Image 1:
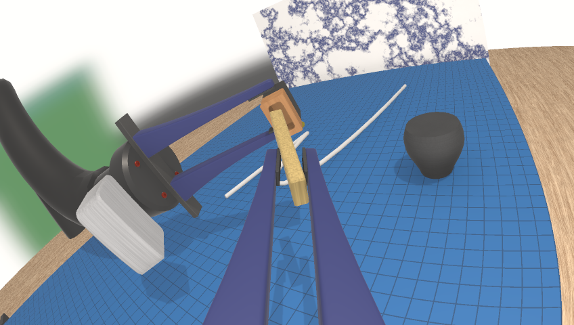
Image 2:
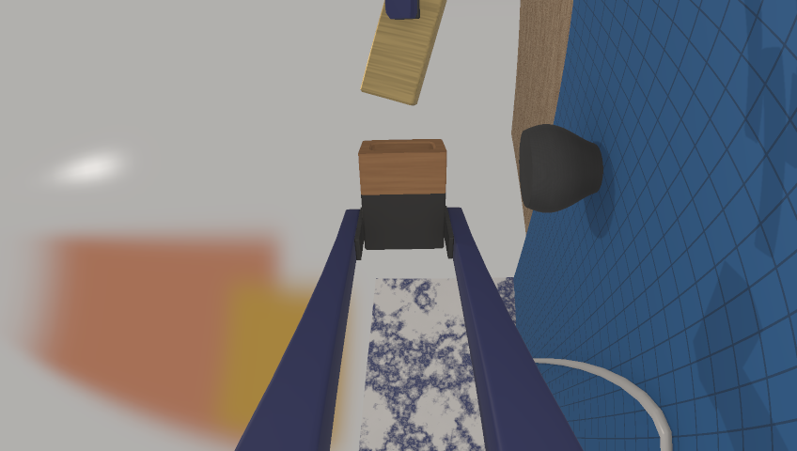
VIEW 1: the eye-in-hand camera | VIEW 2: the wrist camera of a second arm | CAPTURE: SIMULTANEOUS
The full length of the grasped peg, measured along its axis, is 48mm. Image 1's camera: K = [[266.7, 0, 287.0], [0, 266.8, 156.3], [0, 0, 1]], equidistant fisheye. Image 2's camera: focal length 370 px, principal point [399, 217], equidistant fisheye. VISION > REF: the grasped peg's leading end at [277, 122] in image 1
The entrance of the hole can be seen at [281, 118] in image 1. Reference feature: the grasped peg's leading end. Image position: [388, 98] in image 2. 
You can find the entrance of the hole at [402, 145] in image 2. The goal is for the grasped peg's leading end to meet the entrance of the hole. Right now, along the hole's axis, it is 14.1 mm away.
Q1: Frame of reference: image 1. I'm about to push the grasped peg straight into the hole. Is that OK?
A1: Not yet. Swing the grasped peg's rear end 12.8° left and 11.4° to the near side, pivoting on its tip. Turn it 18.3° counterclockwise, as seen from its rear end. Move the grasped peg 2 mm right and 3 mm to the far side. Then slide it straight in.
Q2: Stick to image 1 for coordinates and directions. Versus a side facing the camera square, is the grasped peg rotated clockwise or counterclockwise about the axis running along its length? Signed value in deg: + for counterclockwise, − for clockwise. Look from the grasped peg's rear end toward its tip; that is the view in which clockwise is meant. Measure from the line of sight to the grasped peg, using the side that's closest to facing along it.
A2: -4.0
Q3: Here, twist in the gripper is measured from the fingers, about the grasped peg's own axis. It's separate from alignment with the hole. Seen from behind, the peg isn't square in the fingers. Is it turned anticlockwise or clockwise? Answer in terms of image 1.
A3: anticlockwise
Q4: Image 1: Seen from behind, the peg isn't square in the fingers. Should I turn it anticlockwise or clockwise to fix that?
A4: clockwise
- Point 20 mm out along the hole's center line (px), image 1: [280, 133]
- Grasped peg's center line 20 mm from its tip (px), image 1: [285, 147]
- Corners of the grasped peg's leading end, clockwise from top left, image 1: [270, 111], [280, 109], [284, 132], [275, 134]
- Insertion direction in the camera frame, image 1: [0.00, -0.51, 0.86]
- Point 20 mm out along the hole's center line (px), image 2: [401, 77]
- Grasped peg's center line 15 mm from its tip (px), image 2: [401, 48]
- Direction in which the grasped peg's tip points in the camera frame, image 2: [-0.26, 0.90, 0.36]
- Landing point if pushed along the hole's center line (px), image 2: [389, 145]
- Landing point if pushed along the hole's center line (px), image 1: [278, 112]
